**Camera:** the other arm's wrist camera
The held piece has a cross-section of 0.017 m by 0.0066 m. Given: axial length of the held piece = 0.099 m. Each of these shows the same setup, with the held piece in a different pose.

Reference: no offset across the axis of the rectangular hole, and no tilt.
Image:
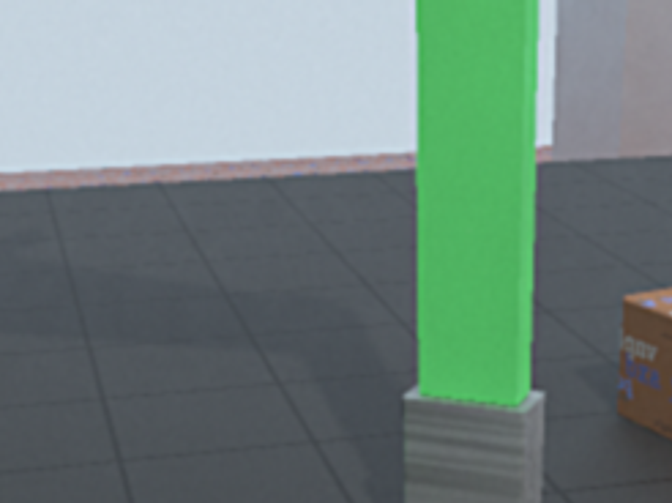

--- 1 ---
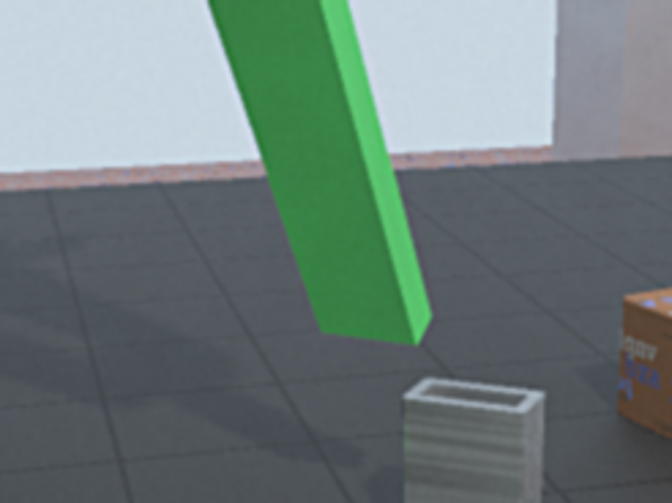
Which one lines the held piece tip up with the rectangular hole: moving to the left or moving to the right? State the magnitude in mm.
16 mm right
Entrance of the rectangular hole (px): (474, 395)
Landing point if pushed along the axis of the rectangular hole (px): (377, 394)

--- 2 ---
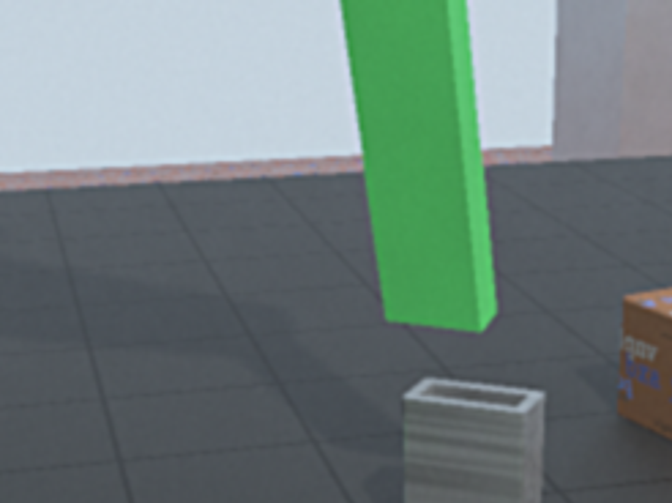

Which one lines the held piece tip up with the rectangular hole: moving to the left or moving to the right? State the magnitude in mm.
5 mm right
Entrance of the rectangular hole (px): (474, 395)
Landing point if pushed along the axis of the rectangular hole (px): (441, 386)

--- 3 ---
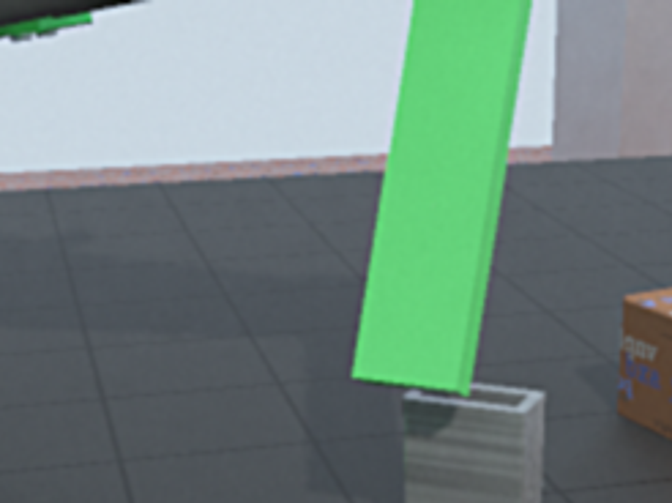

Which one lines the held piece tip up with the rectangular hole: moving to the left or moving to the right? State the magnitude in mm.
10 mm right
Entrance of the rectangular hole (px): (474, 395)
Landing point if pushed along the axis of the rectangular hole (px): (410, 422)

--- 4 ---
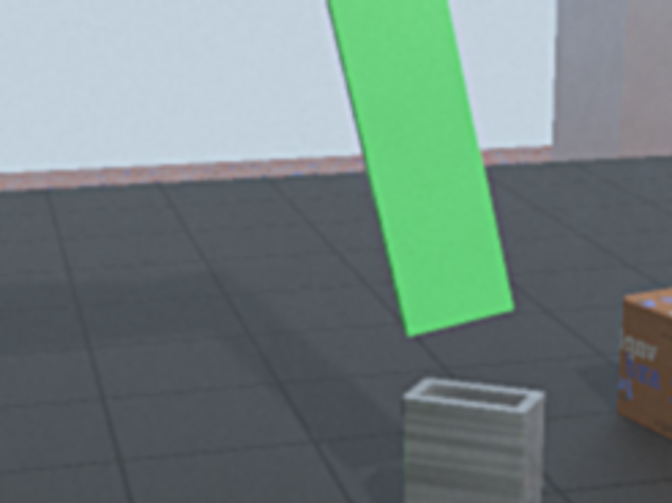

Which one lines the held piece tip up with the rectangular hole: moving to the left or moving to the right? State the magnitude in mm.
3 mm right
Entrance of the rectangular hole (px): (474, 395)
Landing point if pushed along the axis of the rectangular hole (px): (457, 402)

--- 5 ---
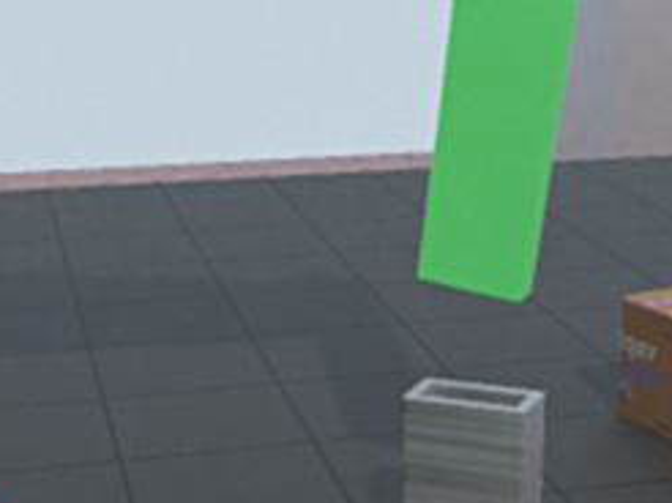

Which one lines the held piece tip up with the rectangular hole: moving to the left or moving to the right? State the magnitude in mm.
0 mm
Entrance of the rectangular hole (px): (474, 395)
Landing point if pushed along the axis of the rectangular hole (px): (473, 395)

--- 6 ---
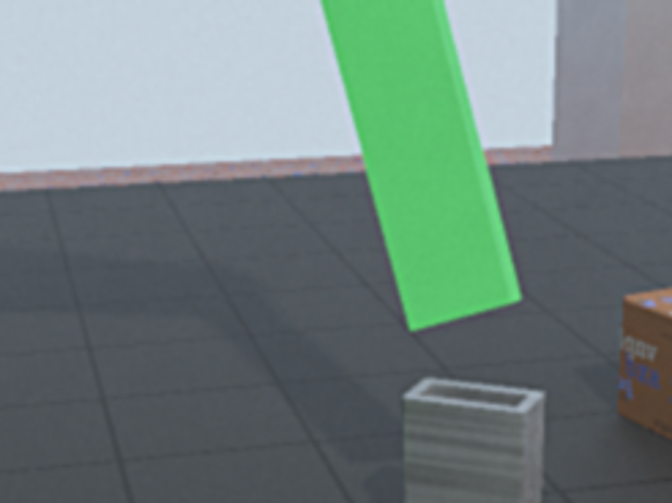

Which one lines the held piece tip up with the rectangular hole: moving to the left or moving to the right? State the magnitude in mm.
1 mm right
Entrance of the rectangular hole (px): (474, 395)
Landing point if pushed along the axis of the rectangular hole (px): (465, 403)

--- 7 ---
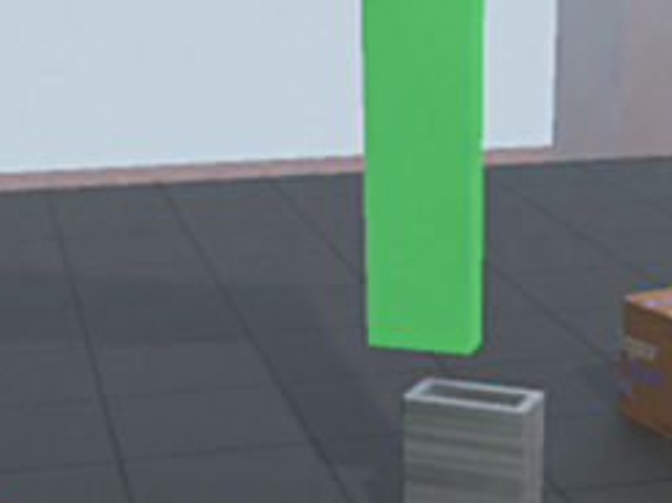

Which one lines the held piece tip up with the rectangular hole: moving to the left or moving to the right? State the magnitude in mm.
8 mm right
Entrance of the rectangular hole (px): (474, 395)
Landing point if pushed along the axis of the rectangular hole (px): (425, 395)
